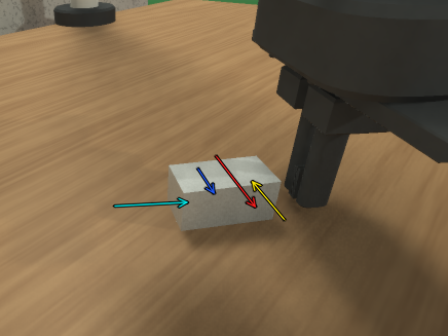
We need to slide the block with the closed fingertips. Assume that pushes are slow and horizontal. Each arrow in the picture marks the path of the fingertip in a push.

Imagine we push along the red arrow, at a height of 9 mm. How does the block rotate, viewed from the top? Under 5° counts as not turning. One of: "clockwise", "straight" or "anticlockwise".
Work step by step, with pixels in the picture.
The push goes from (216, 156) to (255, 206).
In the picture, it goes mostly down.
The center of mass is at (220, 192).
The push's line passes right of the center of mass.
Pushing down, right of the center of mass, turns it clockwise.
Answer: clockwise
